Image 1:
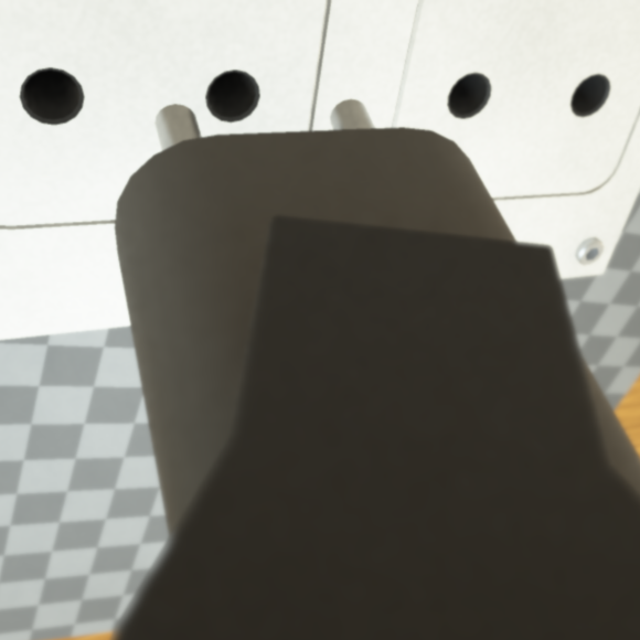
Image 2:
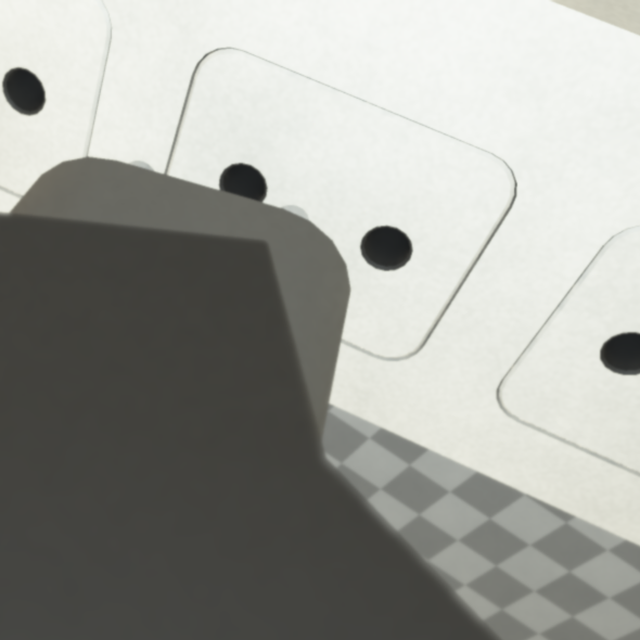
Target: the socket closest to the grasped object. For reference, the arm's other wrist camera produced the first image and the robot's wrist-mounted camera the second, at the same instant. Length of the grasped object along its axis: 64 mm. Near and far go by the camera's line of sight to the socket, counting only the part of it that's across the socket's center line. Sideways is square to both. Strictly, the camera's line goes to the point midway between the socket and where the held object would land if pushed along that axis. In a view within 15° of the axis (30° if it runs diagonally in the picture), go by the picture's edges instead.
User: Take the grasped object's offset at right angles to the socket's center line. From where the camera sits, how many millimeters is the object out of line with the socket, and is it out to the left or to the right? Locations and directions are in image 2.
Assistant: 11.4 mm, to the left
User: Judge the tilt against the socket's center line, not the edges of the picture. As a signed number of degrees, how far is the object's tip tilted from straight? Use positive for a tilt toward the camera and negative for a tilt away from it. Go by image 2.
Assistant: -5°
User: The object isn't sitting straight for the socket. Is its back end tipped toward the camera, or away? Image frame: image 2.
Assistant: Toward
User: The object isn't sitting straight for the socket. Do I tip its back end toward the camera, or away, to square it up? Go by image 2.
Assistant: Away
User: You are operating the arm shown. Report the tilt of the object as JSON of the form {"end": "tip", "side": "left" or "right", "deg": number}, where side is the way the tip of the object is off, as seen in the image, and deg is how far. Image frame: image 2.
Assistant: {"end": "tip", "side": "left", "deg": 5}
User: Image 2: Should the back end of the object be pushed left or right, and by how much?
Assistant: Left, 5°
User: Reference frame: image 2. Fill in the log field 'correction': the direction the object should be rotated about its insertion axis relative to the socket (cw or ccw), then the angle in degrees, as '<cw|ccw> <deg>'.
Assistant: cw 5
